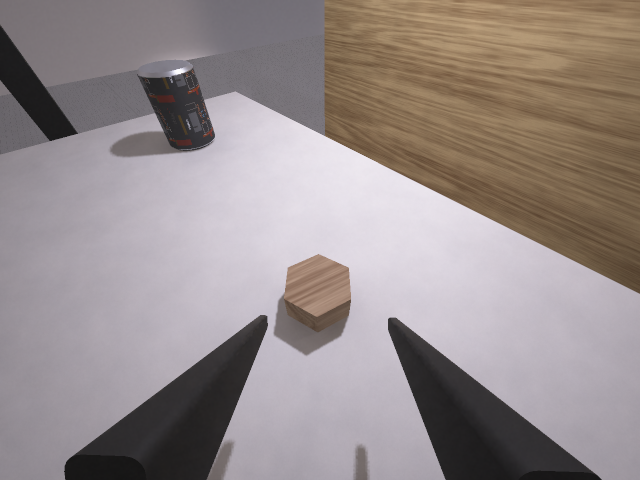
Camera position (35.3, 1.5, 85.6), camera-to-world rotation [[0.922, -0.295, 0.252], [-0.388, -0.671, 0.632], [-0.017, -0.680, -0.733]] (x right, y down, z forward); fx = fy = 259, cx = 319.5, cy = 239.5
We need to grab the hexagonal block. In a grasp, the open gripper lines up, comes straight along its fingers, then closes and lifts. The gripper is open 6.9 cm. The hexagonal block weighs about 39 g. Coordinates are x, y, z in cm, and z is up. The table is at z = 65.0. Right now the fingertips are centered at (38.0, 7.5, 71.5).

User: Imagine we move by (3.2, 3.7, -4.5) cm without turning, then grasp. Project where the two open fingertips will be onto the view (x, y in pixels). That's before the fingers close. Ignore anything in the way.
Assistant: (303, 292) and (387, 293)

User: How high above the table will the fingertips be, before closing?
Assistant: 2.0 cm

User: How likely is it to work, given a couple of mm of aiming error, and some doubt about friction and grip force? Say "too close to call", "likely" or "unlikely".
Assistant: unlikely
